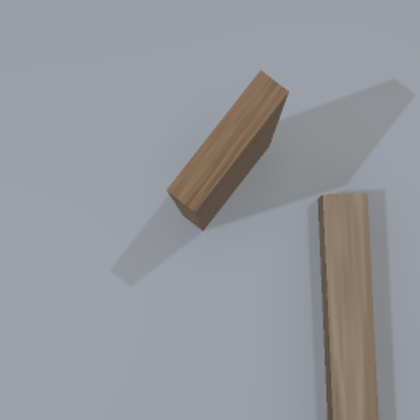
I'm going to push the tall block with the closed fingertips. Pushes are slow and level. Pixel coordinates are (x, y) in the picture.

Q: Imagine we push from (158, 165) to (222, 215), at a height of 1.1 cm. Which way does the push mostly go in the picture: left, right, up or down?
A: right

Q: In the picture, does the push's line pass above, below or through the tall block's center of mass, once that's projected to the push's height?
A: Below it

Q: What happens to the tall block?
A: It slides, and turns counterclockwise by about 40° (seen from above).
